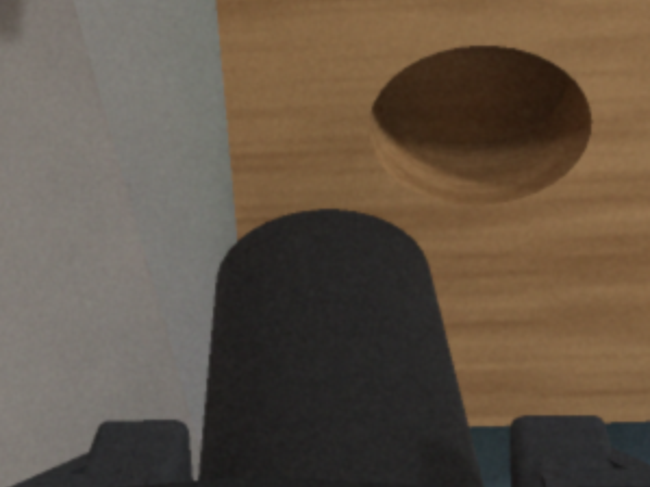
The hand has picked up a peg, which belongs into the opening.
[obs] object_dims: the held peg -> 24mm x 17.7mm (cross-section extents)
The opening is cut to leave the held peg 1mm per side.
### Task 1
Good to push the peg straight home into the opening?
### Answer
Not yet. Tilt the peg's tail end 5.2° left, pivoting on its leading end. Move the peg 18.0 mm right and 14.4 mm closer to the camera. Then guide it straight in.
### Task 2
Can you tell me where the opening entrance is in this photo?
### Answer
[479, 126]
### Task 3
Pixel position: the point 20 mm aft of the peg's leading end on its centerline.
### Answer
[330, 373]
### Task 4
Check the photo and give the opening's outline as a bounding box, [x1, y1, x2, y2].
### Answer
[368, 45, 590, 204]
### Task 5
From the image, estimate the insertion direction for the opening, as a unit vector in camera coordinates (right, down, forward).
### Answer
[0.05, -0.24, 0.97]
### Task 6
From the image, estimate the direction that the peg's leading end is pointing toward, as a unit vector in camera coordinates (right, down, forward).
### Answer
[-0.04, -0.26, 0.97]
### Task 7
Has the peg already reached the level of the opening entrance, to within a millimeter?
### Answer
No
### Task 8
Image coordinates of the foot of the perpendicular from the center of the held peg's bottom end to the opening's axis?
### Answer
[484, 156]
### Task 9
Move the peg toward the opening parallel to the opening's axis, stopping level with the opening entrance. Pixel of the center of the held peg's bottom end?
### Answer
[327, 240]
